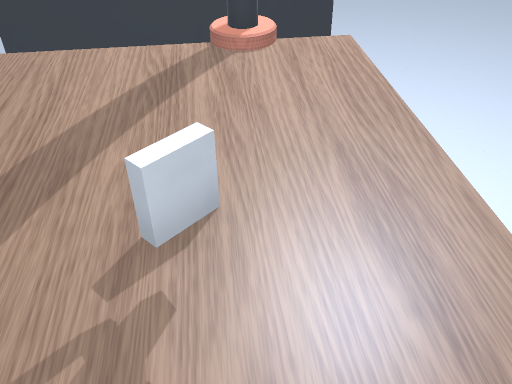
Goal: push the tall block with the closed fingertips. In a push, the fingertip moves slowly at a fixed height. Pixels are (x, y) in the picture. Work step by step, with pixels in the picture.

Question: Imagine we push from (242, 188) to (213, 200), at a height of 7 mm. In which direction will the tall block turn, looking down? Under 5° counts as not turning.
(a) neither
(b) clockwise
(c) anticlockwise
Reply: Center of mass: (176, 184)
The line of the push goes through the center of mass.
That leaves almost no lever to turn it.
Answer: a
